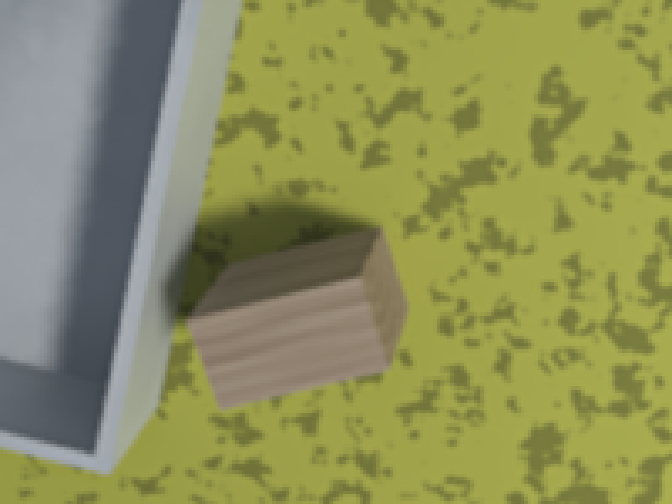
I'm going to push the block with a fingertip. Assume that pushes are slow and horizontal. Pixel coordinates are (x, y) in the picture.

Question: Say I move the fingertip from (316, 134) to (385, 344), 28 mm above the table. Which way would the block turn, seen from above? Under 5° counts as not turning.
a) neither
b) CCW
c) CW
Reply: c
